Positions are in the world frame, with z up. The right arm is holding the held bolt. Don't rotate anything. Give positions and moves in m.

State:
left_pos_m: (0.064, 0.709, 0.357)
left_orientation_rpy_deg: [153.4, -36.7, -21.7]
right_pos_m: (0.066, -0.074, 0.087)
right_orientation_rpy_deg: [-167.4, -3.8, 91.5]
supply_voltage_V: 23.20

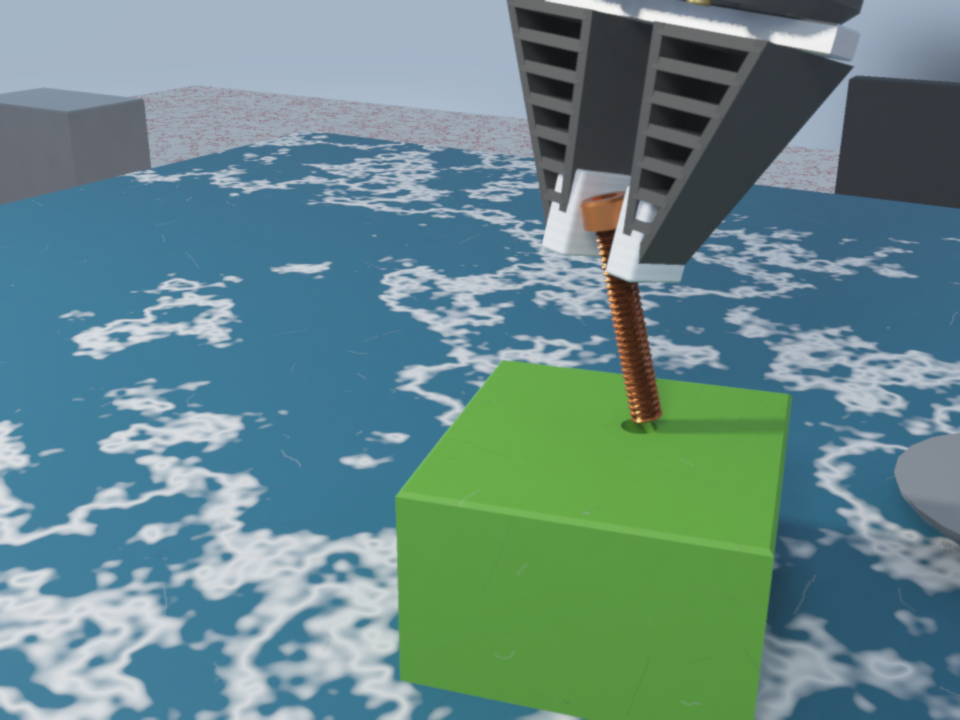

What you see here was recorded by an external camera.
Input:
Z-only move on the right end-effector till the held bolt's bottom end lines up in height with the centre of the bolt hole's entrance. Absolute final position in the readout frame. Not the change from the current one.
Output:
(0.066, -0.074, 0.085)
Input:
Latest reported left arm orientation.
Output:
[153.4, -36.7, -21.7]
